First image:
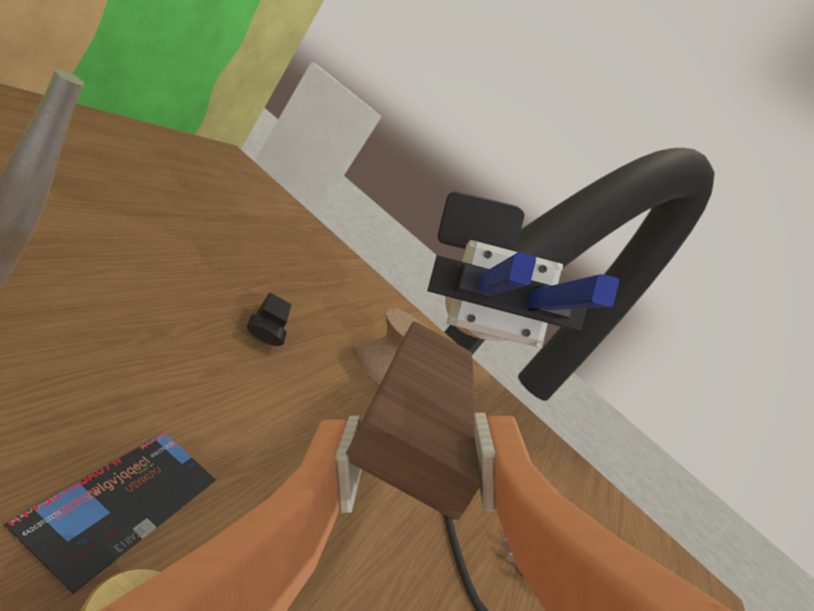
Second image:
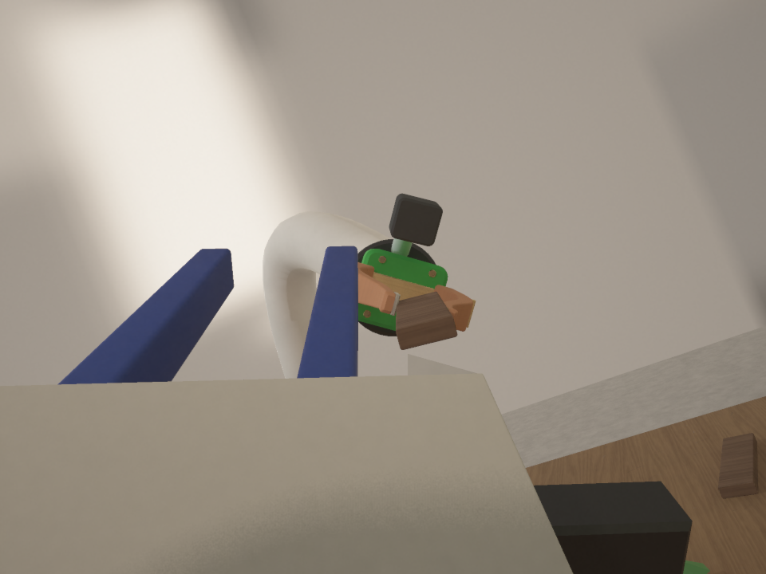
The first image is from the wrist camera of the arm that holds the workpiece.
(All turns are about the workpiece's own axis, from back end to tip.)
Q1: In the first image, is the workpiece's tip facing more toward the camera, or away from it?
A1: Away

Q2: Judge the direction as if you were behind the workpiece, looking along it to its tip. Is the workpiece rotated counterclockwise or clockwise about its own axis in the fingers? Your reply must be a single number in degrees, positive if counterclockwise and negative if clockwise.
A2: -30.2

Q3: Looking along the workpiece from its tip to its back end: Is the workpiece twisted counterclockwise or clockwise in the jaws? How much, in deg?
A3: Counterclockwise, 30.2 deg
